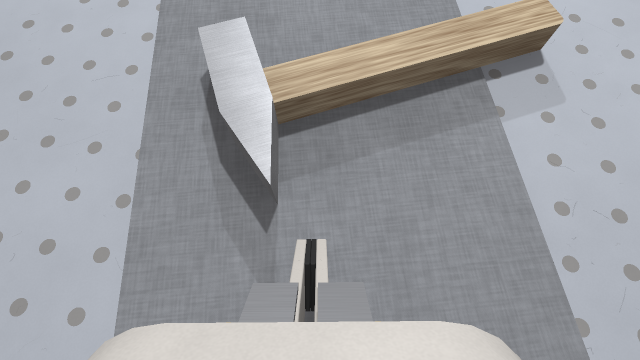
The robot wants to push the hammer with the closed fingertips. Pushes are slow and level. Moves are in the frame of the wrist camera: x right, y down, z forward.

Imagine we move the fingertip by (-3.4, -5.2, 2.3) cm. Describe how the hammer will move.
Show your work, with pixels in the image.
The push goes from (311, 259) to (247, 149).
In the image, it goes mostly up.
The center of mass is at (262, 90).
The push's line passes left of the center of mass.
Pushing up, left of the center of mass, turns it clockwise.
Answer: It slides, and turns clockwise by about 15° (seen from above).

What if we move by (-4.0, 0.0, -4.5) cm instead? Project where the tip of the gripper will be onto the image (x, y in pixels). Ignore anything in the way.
(180, 294)
